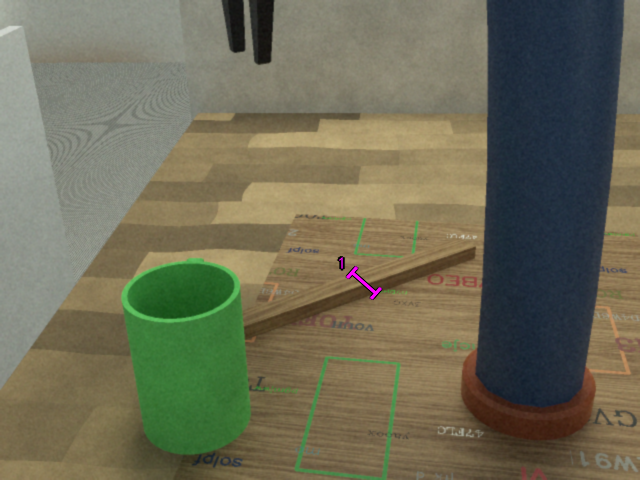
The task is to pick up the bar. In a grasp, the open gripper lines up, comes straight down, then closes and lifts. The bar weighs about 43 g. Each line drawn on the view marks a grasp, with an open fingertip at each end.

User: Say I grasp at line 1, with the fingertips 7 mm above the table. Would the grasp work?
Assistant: Yes.
